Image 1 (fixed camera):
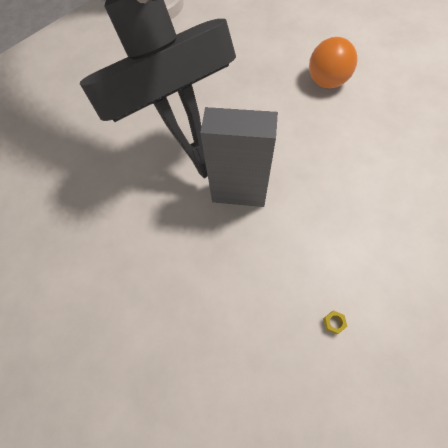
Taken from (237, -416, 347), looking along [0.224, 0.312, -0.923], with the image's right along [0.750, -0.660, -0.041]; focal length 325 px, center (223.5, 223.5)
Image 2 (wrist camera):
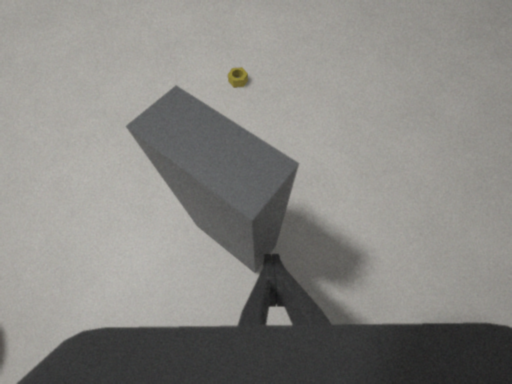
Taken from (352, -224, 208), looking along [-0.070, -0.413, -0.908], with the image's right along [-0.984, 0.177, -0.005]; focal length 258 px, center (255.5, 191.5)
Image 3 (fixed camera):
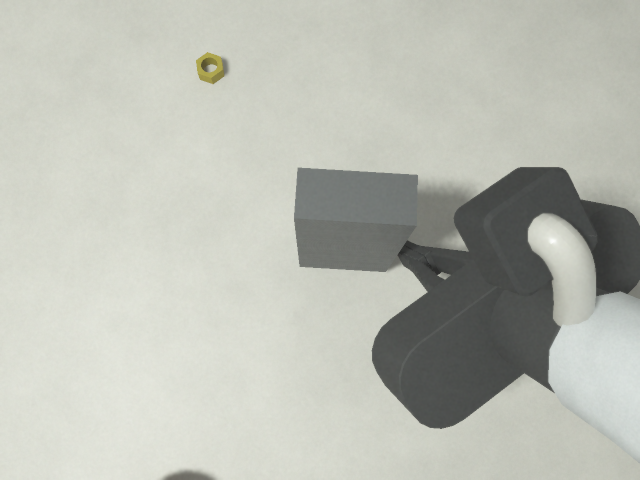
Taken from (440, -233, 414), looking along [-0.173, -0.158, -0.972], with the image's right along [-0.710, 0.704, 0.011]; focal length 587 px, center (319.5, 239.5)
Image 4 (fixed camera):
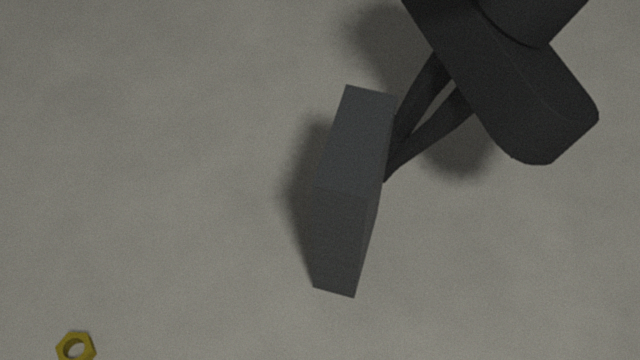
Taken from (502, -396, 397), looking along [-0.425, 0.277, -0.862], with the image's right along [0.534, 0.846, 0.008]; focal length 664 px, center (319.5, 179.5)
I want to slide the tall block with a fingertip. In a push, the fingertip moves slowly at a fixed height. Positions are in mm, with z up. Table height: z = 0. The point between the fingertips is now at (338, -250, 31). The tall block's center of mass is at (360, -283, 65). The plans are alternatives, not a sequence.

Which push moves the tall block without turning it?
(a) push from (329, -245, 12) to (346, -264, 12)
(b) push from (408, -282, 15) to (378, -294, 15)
(a)

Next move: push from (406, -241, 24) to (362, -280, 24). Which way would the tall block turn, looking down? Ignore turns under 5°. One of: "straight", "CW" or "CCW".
straight

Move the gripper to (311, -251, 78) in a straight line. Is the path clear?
Yes

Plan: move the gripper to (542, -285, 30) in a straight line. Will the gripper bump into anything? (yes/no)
yes

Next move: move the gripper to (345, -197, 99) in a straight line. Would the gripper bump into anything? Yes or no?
No
